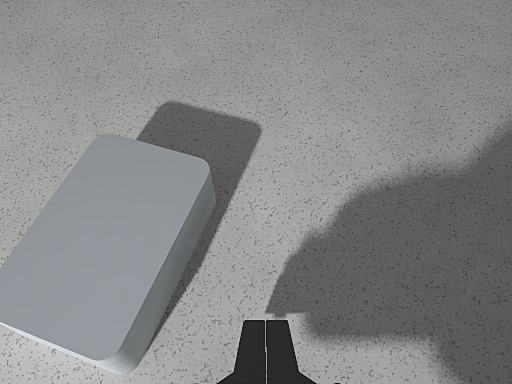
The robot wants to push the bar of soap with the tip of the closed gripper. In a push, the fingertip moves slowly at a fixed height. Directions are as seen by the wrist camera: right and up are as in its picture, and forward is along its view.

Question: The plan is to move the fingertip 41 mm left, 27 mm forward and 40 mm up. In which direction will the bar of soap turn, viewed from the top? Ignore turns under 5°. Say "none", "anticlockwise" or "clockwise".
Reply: anticlockwise

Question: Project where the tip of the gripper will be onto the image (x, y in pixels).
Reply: (168, 217)
